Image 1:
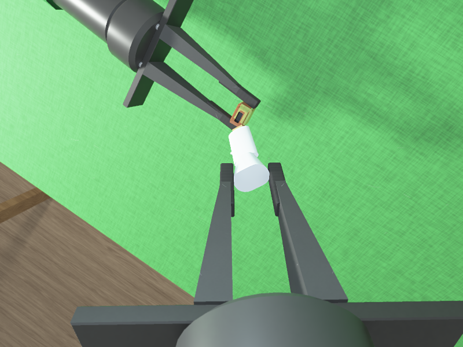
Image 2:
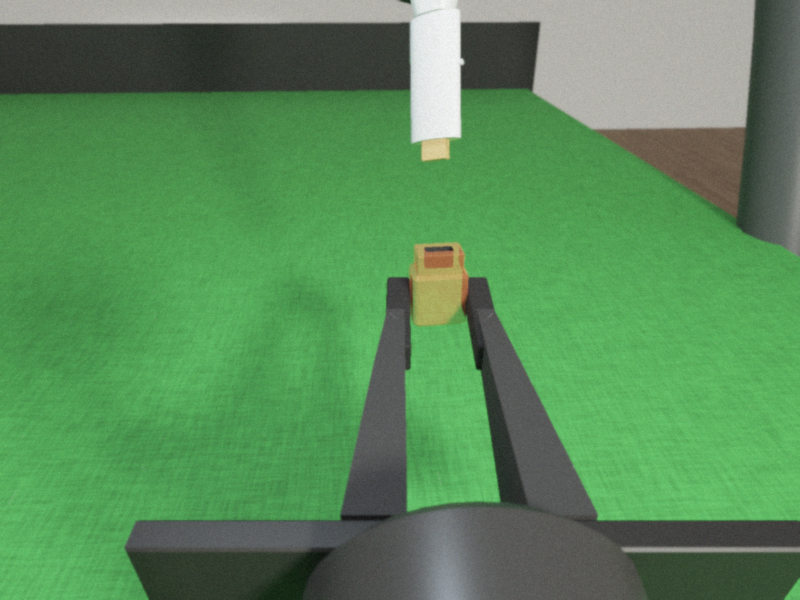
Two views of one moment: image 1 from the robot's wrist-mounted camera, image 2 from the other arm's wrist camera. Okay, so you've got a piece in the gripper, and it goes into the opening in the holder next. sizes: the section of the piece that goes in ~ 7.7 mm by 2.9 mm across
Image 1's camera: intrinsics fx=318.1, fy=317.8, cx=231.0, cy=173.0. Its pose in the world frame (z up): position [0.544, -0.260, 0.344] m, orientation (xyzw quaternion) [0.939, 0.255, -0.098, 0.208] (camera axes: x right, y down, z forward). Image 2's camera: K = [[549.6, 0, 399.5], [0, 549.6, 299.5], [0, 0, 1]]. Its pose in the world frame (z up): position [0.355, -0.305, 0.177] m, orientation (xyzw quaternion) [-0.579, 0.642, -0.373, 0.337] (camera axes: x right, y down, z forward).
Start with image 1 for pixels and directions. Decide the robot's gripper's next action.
Swing the piece's tail end 21° left and 13° toward the top of the picture, pivoting on its tip. Twist it 36° counterclockwise, as seen from its tail end. Move the piece 6.1 mm left and 2.6 mm toward the top of the picture. Then slide it straight in.

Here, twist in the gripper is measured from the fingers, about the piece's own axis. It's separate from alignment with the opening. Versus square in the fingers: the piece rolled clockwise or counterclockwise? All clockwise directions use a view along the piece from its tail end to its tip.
counterclockwise
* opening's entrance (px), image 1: (238, 117)
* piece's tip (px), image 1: (237, 128)
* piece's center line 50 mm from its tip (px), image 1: (248, 168)
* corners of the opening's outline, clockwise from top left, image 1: (238, 111), (243, 113), (238, 123), (233, 121)
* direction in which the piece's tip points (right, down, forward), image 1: [-0.10, -0.57, 0.82]
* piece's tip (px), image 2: (435, 159)
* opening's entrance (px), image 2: (438, 248)
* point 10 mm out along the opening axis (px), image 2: (439, 217)
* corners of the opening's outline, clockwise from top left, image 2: (423, 247), (451, 245), (454, 250), (425, 252)
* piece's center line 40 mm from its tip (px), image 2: (434, 20)
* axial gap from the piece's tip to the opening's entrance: 25.6 mm
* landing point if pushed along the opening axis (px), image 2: (433, 240)
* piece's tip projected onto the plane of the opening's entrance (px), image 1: (246, 121)

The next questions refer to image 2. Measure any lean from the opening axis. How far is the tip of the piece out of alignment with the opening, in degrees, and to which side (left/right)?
2 degrees, right

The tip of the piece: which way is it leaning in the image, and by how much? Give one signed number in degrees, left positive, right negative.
-2°
